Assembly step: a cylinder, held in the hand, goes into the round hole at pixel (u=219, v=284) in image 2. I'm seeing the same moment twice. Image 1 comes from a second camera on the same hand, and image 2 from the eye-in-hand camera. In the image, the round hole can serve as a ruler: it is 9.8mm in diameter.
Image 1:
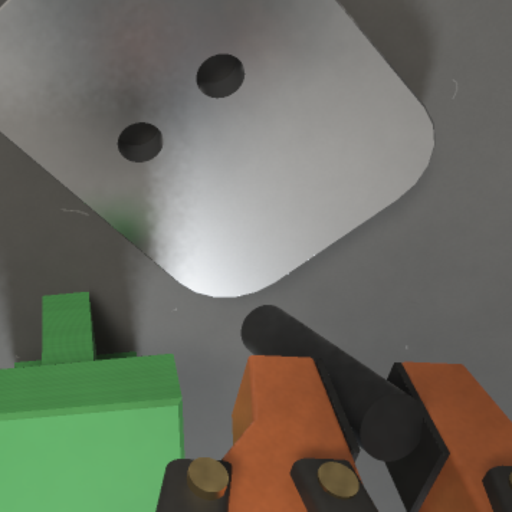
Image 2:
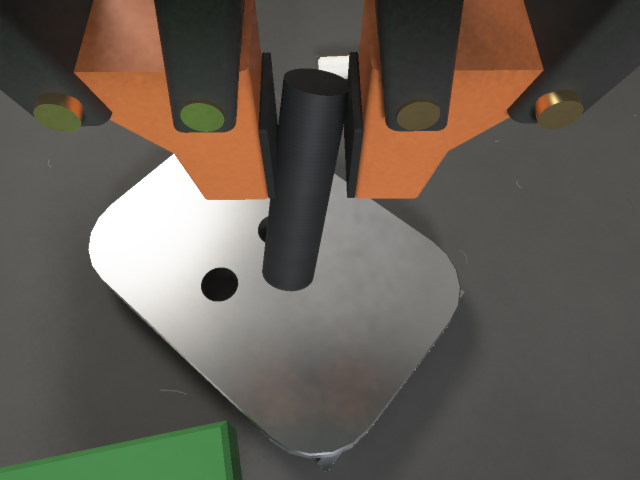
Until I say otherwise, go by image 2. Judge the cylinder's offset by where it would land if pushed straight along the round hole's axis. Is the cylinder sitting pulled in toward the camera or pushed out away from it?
Pulled in toward the camera, 20.3 mm.
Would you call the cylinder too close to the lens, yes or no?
Yes
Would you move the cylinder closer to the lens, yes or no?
No
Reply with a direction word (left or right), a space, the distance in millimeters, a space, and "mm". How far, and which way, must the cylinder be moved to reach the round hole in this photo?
left 14.7 mm
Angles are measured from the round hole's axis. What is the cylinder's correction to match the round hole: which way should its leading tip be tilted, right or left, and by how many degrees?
Right, 15 degrees
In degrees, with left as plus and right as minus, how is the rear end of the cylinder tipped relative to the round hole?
-15°
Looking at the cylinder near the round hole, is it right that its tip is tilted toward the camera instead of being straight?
Yes
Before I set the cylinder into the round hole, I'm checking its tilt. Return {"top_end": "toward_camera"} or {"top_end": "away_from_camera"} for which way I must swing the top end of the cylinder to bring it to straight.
{"top_end": "toward_camera"}
